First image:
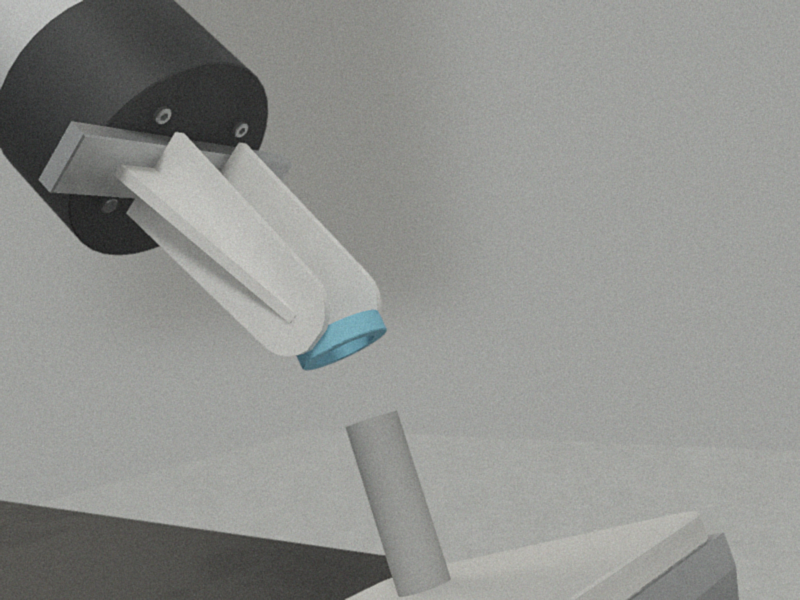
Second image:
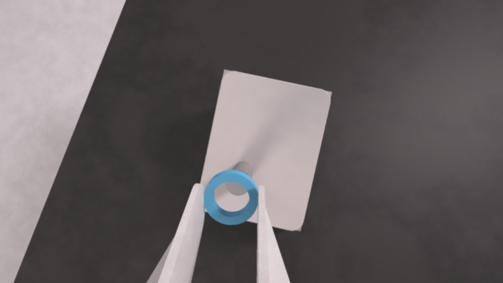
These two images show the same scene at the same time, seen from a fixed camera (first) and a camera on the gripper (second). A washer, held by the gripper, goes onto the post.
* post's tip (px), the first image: (371, 419)
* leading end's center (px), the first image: (345, 350)
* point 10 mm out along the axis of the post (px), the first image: (359, 382)
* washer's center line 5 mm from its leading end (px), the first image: (337, 333)
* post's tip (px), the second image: (238, 182)
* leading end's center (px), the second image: (231, 194)
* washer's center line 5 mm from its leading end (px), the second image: (230, 199)
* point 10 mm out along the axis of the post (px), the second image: (236, 186)
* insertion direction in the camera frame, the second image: [0.03, -0.04, 1.00]
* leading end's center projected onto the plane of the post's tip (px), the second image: (235, 186)
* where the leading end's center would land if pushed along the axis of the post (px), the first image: (367, 420)
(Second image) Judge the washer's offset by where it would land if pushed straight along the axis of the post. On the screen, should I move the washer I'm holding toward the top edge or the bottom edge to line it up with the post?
top
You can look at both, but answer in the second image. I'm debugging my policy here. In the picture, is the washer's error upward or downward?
Downward
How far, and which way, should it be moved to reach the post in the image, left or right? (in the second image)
1.3 mm right
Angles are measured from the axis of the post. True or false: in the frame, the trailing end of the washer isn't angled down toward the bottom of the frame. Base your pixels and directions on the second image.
False
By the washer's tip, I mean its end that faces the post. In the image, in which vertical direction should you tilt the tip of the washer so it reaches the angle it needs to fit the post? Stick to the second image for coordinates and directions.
Down
